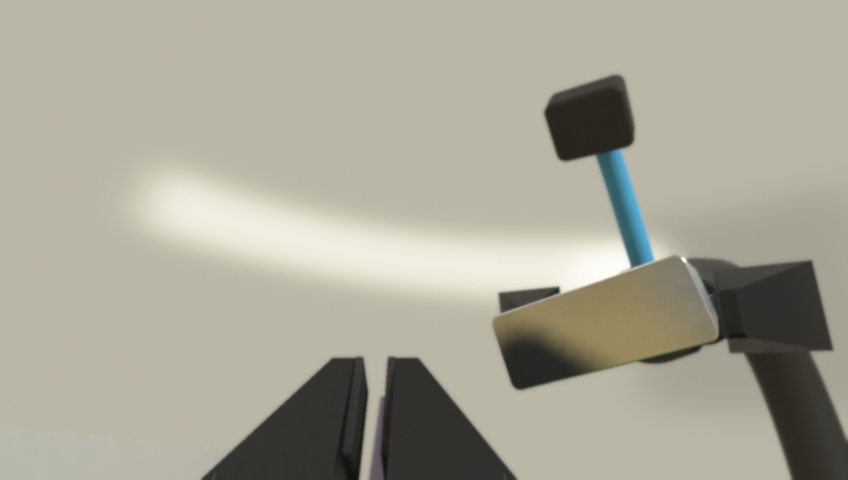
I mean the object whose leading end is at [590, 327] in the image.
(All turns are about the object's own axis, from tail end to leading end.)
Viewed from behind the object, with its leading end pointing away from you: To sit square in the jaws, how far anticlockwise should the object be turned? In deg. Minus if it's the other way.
13
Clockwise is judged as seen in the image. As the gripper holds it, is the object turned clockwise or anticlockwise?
anticlockwise
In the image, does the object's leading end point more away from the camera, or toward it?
toward
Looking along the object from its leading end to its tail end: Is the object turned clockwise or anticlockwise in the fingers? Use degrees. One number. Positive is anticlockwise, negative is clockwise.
13
